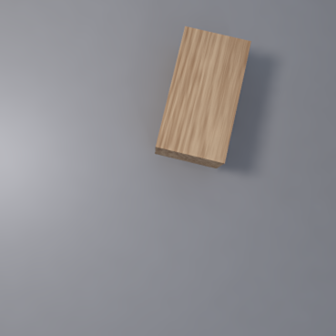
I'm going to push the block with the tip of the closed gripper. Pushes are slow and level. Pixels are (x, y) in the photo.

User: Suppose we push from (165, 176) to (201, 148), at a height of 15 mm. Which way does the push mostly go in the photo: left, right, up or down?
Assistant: right

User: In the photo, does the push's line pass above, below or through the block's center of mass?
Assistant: Below it

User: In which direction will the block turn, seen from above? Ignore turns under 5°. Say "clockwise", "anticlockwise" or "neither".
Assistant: anticlockwise
